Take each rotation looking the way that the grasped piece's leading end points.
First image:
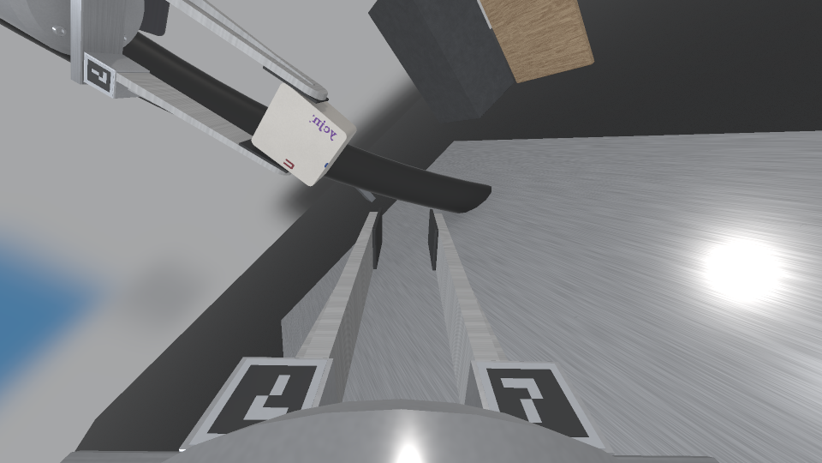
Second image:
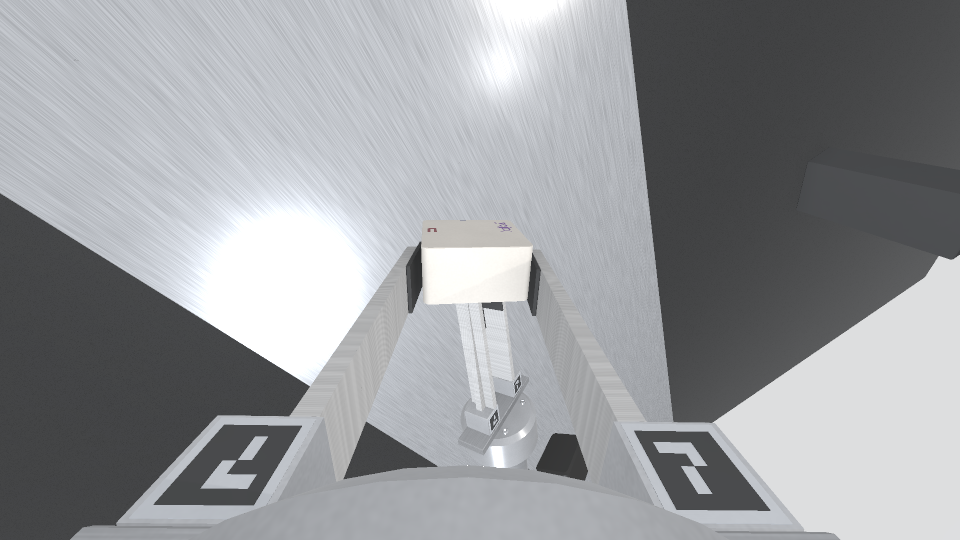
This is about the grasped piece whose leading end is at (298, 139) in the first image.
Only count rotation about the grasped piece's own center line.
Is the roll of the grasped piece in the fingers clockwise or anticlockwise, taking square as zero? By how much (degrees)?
anticlockwise, 8°
